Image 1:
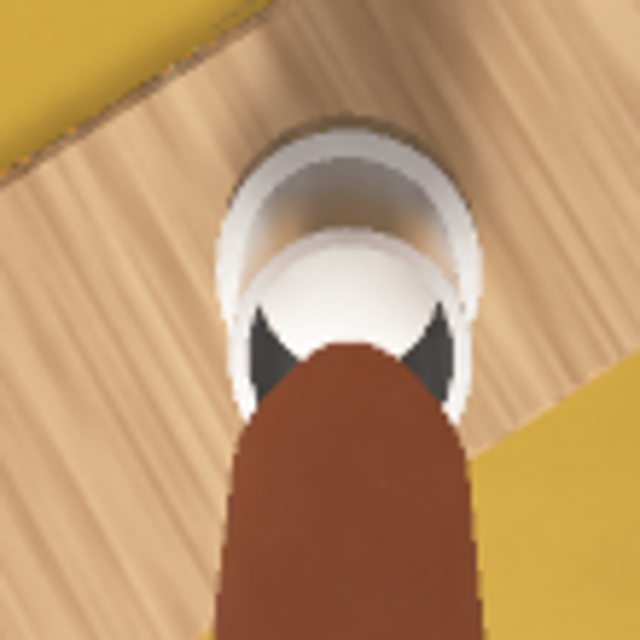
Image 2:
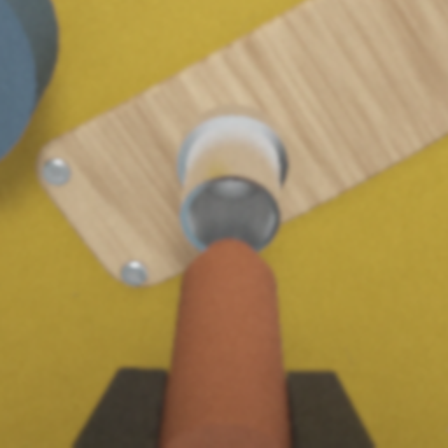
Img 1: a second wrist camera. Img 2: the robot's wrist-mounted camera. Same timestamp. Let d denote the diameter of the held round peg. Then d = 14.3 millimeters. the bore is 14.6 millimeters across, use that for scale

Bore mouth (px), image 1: [350, 356]
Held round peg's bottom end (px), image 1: [350, 408]
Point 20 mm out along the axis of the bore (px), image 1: [353, 474]
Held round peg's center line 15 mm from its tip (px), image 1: [349, 543]
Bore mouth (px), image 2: [230, 218]
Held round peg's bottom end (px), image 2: [229, 263]
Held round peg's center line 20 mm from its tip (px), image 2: [227, 326]
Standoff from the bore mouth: 12 mm
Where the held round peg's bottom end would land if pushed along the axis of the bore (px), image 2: [231, 223]
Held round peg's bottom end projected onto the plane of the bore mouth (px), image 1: [349, 340]

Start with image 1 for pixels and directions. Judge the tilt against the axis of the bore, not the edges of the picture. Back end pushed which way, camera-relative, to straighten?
Toward the camera.

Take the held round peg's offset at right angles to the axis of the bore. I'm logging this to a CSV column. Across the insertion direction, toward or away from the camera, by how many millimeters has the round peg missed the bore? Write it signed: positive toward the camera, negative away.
1

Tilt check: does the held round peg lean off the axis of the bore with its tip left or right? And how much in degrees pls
1 degree right
